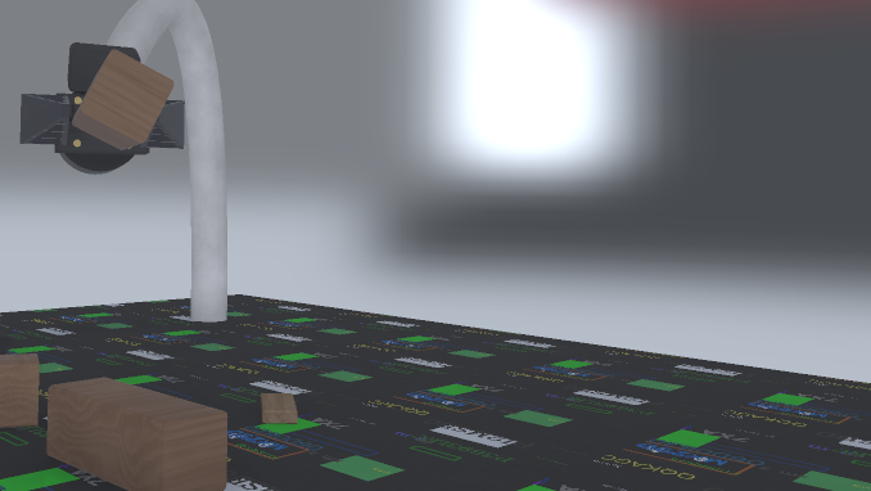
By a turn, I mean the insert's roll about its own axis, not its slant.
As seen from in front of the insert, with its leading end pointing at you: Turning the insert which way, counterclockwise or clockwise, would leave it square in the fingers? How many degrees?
26° counterclockwise
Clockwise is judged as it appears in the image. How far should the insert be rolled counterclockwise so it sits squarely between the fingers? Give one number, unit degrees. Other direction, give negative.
26
